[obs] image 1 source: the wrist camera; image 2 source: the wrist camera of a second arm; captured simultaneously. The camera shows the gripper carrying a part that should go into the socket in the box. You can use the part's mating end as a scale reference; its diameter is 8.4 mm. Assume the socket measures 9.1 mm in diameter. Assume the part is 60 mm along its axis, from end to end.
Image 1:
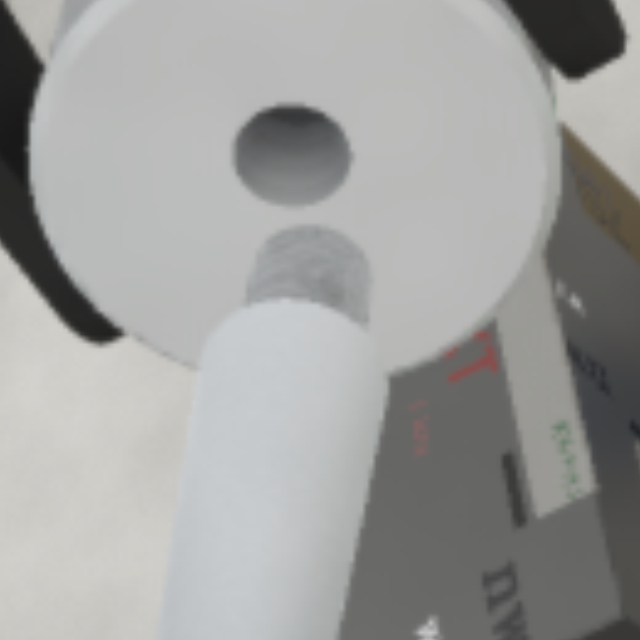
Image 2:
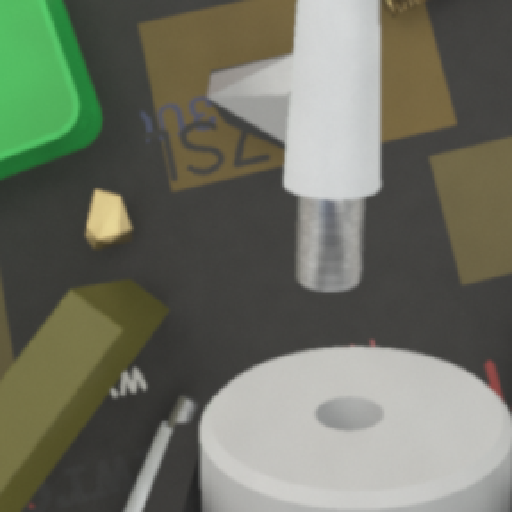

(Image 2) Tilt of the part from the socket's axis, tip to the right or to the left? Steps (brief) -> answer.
Tip at (328, 278)
30 mm back along its center line: (336, 47)
If it were straight, that would be at (328, 46)
The difference has a component of 8.8 px to the right
At about 8.11 px/mm, that's 8.8 / 8.11 = 1.1 mm
Its rear end leans asin(1.1 / 30) = 2° that way, so its tip points to the left
So: left
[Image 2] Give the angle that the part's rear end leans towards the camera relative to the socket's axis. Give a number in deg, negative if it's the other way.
+4
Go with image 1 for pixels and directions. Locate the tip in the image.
(312, 275)
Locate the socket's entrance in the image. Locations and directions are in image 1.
(291, 156)
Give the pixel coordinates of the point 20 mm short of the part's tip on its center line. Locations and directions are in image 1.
(280, 451)
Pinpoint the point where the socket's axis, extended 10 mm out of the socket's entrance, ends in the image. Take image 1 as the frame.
(286, 228)
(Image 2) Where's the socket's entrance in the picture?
(349, 413)
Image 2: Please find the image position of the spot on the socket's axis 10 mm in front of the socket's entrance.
(349, 339)
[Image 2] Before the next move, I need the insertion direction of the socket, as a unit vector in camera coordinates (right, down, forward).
[0.00, 0.99, 0.11]
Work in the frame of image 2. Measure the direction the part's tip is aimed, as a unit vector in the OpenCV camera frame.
[-0.04, 0.98, 0.18]
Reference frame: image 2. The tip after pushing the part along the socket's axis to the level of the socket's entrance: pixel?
(328, 413)
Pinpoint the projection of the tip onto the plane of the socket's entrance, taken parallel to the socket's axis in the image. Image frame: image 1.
(320, 139)
